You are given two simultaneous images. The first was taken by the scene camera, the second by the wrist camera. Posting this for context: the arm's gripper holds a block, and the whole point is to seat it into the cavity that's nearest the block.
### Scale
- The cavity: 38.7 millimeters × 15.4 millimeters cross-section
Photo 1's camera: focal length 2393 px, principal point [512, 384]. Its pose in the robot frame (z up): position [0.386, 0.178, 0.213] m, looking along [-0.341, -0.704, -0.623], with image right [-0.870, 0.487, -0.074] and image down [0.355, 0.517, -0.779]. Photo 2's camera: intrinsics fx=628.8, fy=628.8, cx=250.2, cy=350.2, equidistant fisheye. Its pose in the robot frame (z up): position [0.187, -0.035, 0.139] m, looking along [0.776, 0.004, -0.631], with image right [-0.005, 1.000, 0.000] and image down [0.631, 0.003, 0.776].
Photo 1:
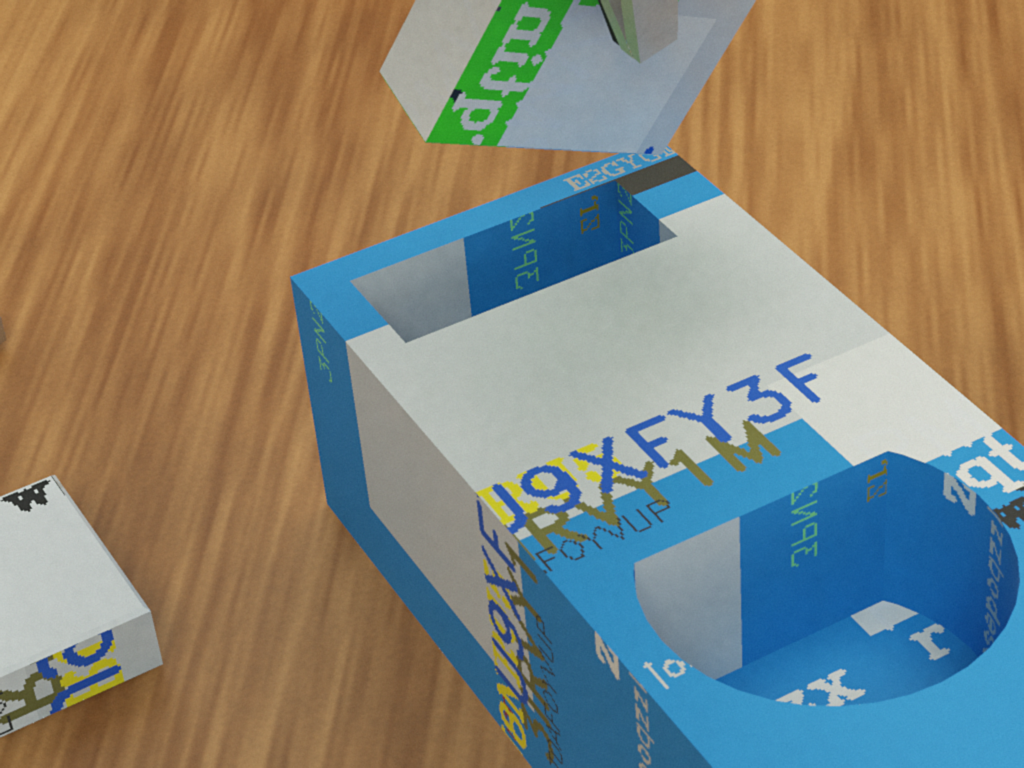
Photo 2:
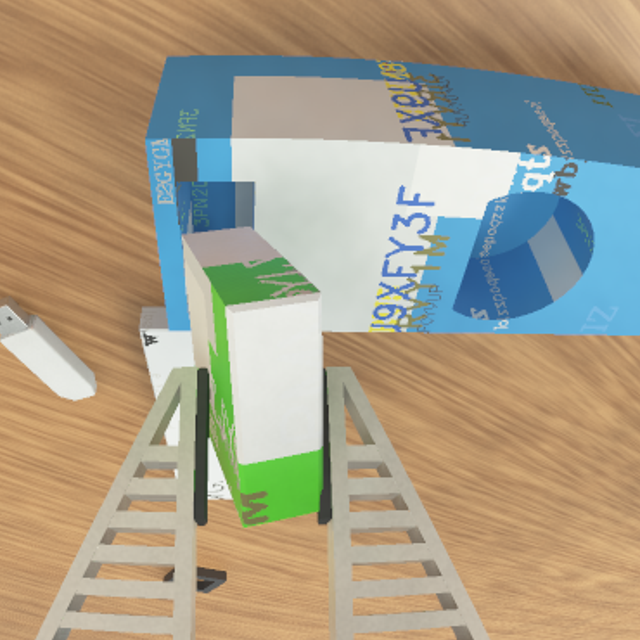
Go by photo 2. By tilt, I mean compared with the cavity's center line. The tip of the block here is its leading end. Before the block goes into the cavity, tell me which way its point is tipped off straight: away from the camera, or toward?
Away
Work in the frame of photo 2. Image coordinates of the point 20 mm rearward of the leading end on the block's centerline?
[247, 365]
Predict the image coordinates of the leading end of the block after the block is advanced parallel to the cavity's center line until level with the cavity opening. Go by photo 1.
[533, 259]
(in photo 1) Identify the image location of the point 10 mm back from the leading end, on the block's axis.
[558, 53]
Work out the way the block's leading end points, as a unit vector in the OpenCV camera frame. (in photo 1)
[-0.43, 0.70, 0.57]
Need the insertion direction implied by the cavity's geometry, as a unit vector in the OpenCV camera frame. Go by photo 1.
[0.07, 0.78, 0.62]
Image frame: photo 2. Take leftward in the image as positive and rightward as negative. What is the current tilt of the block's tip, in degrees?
12°
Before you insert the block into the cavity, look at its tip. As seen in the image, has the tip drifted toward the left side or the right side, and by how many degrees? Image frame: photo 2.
The left side, 12 degrees
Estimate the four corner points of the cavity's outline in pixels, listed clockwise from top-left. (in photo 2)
[176, 181], [255, 181], [252, 314], [188, 314]
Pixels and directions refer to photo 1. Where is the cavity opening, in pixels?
[514, 258]
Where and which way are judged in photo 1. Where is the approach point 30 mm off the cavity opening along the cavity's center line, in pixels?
[495, 51]
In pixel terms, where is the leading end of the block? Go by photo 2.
[222, 320]
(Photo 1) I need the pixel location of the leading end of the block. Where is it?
[521, 118]
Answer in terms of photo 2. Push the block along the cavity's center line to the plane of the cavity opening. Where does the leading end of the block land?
[225, 247]
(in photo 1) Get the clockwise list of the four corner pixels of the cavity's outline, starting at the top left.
[349, 280], [614, 180], [677, 236], [405, 343]
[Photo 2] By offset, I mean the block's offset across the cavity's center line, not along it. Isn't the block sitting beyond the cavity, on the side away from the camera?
No
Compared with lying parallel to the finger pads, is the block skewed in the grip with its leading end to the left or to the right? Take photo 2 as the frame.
Left
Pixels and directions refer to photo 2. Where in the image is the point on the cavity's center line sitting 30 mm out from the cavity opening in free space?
[212, 364]
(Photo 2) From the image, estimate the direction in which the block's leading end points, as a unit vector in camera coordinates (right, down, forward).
[-0.25, -0.41, 0.88]
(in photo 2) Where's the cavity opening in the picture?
[218, 254]
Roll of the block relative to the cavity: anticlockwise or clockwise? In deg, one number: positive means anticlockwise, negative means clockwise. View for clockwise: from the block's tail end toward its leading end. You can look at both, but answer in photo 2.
0
